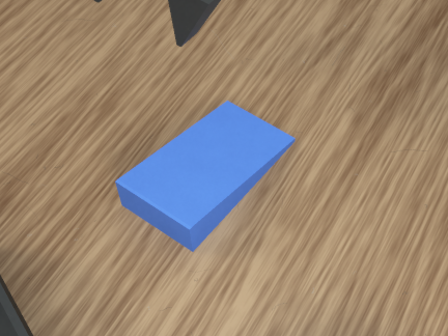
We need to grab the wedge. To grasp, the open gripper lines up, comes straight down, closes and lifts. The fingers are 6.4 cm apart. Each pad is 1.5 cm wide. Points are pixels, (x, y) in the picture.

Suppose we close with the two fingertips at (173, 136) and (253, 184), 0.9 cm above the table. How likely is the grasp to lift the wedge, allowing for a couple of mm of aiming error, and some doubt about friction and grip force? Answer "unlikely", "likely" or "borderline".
likely
